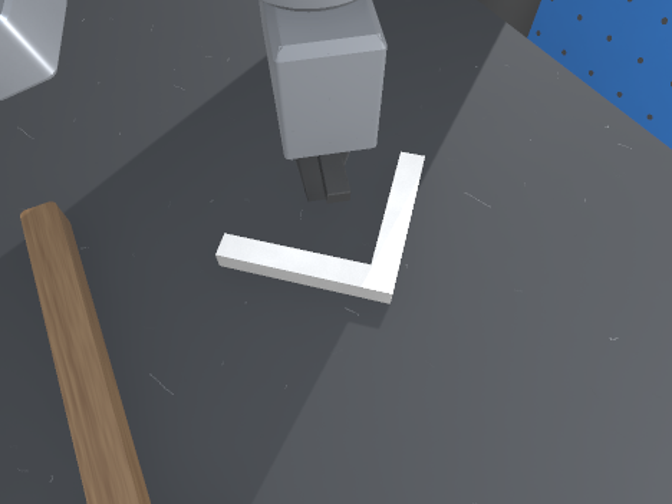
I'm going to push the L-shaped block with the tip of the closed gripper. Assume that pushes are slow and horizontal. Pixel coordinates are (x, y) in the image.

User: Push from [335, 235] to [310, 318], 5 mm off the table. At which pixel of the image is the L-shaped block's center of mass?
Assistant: [349, 242]

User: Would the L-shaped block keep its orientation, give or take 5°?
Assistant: No.
